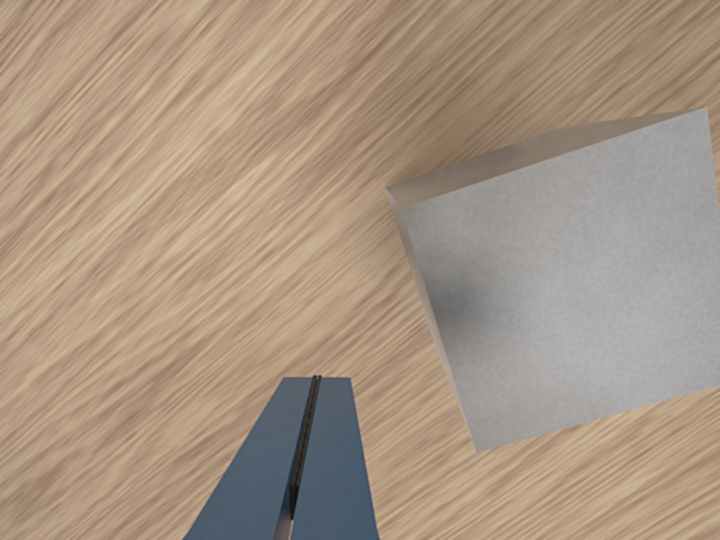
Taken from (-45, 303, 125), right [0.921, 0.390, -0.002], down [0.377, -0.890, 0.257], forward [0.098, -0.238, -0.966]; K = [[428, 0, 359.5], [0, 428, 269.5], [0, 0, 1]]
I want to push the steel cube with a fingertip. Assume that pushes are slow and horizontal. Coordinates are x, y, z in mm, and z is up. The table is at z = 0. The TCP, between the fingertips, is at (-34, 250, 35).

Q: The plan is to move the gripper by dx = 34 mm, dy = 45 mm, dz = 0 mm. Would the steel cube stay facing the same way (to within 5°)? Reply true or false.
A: true

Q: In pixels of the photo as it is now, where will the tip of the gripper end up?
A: (538, 274)

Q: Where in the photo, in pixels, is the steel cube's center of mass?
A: (526, 263)
